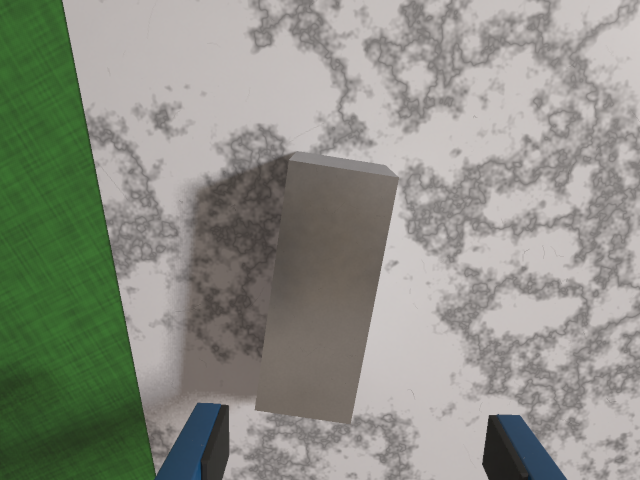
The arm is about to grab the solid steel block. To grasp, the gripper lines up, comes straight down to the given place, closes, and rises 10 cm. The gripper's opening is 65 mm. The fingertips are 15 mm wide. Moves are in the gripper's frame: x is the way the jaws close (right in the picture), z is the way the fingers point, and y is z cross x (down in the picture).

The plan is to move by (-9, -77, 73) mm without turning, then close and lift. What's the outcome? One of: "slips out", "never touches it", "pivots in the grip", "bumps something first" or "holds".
never touches it

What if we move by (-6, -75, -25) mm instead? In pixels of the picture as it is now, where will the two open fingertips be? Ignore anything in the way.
(155, 132) and (547, 145)

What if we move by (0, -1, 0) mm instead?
(229, 426) and (485, 436)
